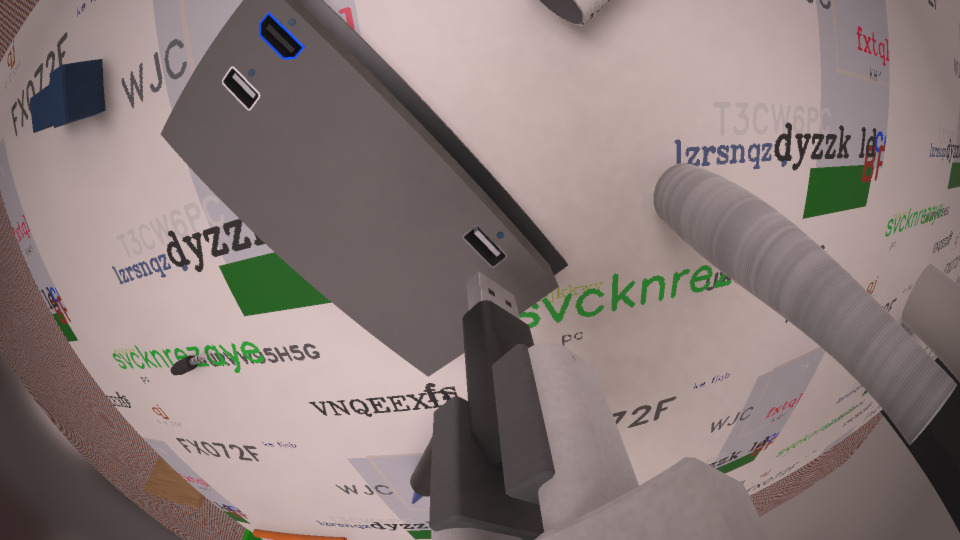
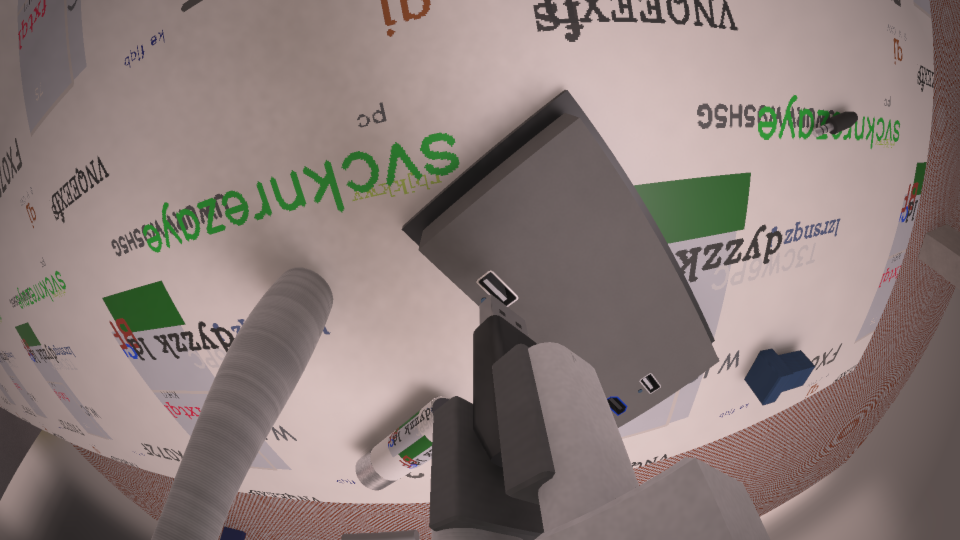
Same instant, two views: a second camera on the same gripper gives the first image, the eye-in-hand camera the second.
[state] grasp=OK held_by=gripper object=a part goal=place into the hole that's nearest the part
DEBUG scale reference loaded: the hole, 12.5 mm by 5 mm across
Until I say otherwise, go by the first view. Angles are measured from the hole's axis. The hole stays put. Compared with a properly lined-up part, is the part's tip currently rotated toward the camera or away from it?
The tip is rotated 6° toward the camera.

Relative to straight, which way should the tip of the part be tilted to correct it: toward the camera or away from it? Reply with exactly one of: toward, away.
away

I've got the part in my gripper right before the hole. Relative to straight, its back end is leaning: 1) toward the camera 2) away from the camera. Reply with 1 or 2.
2

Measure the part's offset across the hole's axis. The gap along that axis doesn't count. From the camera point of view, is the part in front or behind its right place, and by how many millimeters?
Behind, 3.4 mm

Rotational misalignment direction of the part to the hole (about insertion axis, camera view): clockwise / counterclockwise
counterclockwise

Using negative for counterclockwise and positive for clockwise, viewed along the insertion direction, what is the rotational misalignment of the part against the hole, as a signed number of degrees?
-8°
